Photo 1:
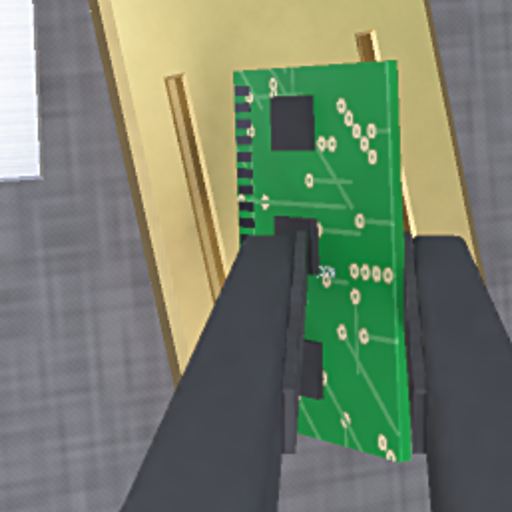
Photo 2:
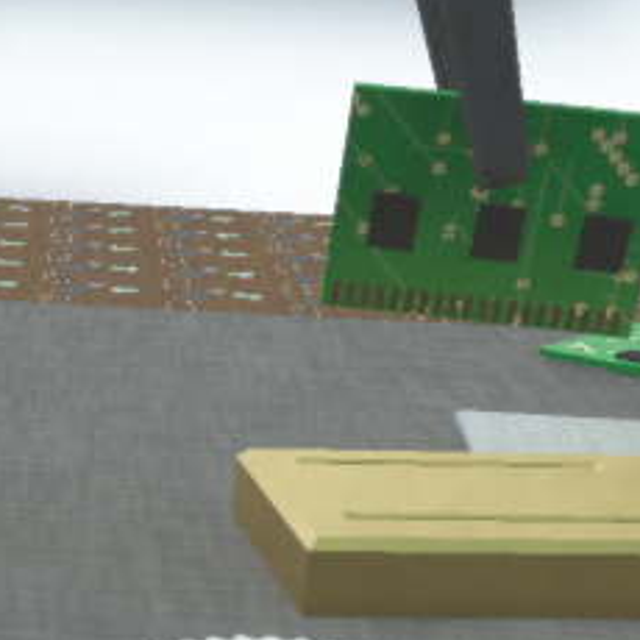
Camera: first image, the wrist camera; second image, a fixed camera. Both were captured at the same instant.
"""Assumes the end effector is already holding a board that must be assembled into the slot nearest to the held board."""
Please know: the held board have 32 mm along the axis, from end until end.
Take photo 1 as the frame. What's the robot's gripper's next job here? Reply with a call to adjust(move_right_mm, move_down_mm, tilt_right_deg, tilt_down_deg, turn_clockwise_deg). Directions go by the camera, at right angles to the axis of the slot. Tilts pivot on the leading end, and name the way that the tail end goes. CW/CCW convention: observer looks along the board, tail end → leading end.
adjust(0.2, 1.1, -17, 3, -12)
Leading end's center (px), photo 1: (243, 244)
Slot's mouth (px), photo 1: (209, 233)
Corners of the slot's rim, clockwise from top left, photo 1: (168, 80), (182, 77), (249, 382), (235, 386)
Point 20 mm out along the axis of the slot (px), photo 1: (245, 252)
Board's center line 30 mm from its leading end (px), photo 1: (388, 259)
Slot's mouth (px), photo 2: (449, 463)
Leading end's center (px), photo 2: (473, 319)
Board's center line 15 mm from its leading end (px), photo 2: (493, 220)
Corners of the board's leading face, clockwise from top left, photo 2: (321, 300), (626, 333), (627, 339), (320, 305)
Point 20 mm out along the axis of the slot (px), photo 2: (465, 321)
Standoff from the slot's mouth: 20 mm
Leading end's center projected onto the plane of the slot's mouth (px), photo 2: (458, 463)
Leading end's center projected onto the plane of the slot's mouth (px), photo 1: (207, 224)
